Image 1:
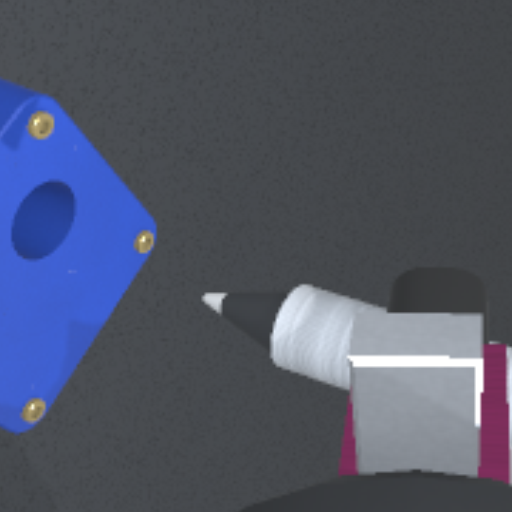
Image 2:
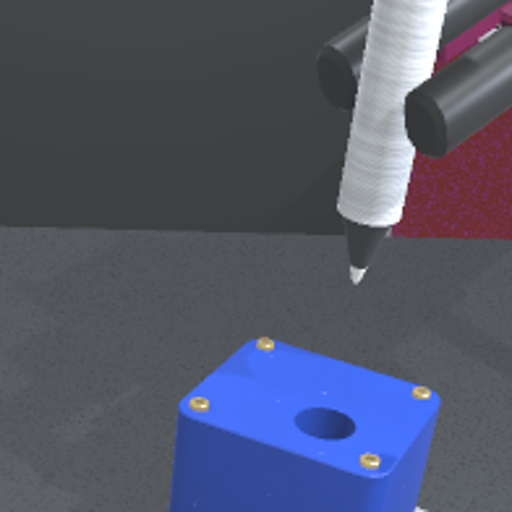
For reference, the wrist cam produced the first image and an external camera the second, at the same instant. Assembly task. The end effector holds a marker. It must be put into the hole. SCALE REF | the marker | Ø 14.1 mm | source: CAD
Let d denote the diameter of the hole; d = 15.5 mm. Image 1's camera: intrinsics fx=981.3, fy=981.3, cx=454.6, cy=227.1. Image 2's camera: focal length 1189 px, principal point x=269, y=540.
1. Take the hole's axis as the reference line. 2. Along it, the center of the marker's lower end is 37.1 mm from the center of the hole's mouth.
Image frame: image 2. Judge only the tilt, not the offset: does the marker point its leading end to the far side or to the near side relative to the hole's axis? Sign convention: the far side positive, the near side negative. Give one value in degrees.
5
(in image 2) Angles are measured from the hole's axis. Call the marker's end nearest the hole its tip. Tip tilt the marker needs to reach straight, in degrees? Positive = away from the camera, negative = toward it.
-5°
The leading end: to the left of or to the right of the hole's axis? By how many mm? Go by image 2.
1.2 mm right
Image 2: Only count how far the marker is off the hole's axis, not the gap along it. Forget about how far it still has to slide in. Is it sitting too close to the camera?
No
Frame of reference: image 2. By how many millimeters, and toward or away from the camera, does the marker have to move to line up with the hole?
1.4 mm toward the camera.
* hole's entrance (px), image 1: x=44, y=220
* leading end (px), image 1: x=205, y=297
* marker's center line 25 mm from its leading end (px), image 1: x=335, y=339
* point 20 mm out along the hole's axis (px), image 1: x=132, y=257
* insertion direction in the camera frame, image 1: [-0.90, -0.33, 0.30]
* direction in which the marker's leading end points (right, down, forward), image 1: [-0.92, -0.25, 0.30]
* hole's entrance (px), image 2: x=325, y=423
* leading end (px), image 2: x=355, y=281
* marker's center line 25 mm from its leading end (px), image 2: x=375, y=177
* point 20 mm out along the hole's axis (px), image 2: x=337, y=350
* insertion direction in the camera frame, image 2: [-0.12, 0.81, 0.58]
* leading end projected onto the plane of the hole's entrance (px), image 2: x=330, y=421
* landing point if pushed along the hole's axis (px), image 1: x=37, y=225
